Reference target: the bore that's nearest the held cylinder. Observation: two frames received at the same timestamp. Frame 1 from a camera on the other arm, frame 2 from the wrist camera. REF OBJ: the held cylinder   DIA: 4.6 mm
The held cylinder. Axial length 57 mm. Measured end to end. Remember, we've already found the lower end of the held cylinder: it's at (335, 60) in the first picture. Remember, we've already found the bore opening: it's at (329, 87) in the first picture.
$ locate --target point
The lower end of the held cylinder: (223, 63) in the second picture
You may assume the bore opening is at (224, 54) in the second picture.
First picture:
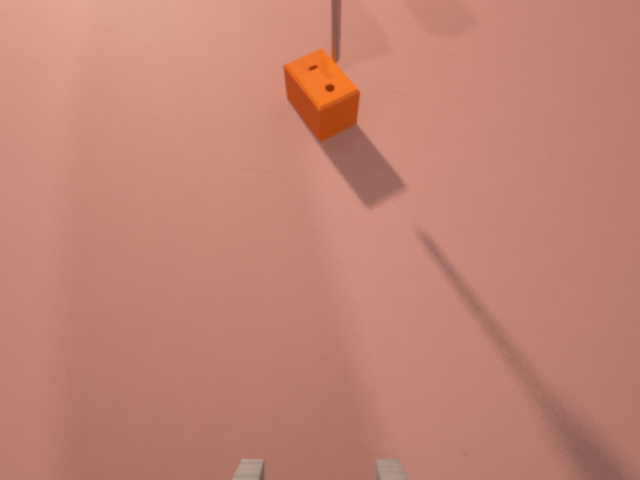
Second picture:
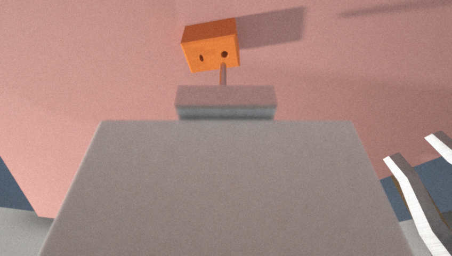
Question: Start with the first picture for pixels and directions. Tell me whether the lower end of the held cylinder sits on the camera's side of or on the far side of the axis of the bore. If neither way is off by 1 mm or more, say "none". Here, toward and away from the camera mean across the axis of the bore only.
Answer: far side
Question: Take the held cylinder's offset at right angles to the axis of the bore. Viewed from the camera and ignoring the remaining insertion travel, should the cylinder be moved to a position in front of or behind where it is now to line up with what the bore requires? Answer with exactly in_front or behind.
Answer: in_front
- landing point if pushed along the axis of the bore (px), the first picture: (335, 85)
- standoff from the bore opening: 0.016 m
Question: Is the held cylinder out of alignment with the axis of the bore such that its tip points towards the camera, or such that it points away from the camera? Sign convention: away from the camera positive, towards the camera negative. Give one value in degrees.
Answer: 1
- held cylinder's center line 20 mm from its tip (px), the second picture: (223, 82)
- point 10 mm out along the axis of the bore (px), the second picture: (224, 62)
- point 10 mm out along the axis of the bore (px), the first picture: (330, 73)
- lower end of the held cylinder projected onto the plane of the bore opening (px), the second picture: (223, 50)
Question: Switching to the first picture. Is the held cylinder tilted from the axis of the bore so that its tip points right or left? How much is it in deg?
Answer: right, 1°
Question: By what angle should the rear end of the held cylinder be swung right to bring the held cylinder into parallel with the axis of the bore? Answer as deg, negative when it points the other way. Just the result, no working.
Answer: 1
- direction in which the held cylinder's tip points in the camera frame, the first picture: [0.03, 0.40, 0.92]
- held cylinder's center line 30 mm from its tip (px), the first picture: (336, 7)
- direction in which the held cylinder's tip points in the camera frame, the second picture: [0.00, -0.80, 0.60]
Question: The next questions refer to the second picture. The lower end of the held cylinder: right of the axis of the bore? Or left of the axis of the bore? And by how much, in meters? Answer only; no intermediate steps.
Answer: left, 0.001 m
